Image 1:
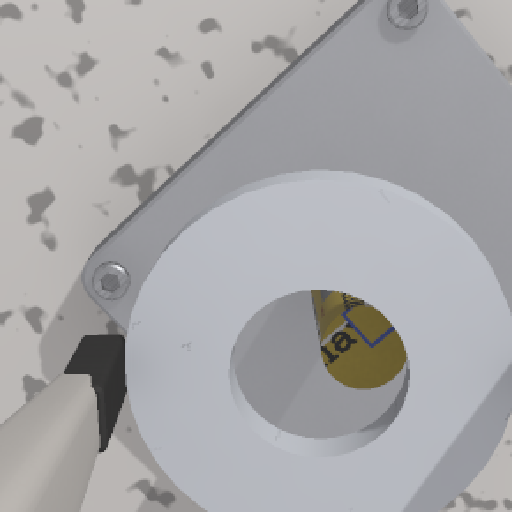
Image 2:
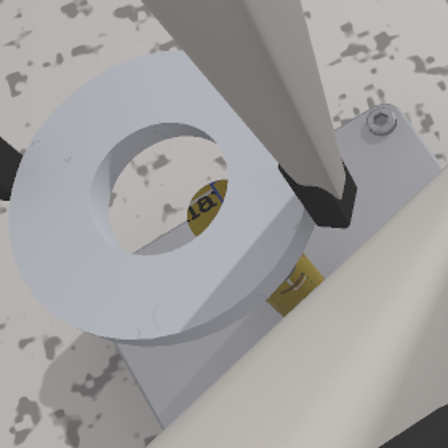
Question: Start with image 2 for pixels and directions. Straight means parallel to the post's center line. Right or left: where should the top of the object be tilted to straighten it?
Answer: right
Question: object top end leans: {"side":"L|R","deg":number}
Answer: {"side":"L","deg":5}
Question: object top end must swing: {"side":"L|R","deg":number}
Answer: {"side":"R","deg":5}
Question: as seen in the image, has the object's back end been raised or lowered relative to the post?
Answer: it's been lowered.
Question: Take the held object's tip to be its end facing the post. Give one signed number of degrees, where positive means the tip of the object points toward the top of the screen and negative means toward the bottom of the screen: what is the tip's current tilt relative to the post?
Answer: 2
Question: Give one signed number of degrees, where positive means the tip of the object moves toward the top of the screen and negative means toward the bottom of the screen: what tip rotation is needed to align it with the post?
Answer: -2
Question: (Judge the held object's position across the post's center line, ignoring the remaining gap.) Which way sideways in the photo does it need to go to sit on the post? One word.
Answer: right
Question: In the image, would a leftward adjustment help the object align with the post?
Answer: No
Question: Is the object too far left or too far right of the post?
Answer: left
